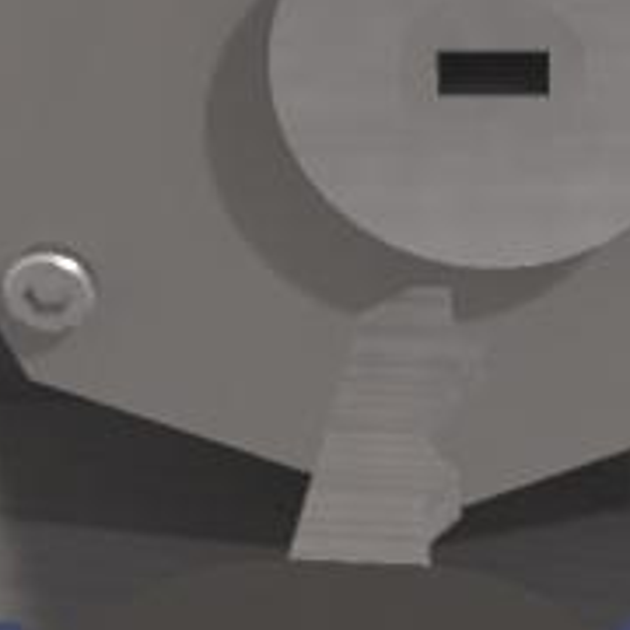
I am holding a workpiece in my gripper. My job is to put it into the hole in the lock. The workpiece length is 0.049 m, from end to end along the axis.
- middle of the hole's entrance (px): x=492, y=73
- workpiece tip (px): x=432, y=307
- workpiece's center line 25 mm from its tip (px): x=363, y=595
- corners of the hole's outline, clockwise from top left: x=436, y=50, x=549, y=50, x=549, y=95, x=437, y=95
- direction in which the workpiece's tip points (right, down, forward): [0.06, -0.43, 0.90]
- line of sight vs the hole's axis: 24 deg
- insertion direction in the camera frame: [-0.01, -0.41, 0.91]

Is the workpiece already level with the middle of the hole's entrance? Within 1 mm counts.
no
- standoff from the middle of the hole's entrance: 29.4 mm
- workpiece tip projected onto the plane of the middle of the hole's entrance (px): x=456, y=93

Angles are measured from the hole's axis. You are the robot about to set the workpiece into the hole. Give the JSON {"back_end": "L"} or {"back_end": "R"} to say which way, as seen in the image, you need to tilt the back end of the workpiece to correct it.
{"back_end": "R"}

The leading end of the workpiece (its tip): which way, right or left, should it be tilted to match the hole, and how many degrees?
Left, 4°

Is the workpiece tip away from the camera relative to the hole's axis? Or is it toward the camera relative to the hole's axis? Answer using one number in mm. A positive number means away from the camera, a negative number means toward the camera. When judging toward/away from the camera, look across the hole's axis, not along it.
1.8

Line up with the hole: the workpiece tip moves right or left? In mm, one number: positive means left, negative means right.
-2.4

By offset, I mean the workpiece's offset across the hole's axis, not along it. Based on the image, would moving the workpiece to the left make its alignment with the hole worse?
Yes
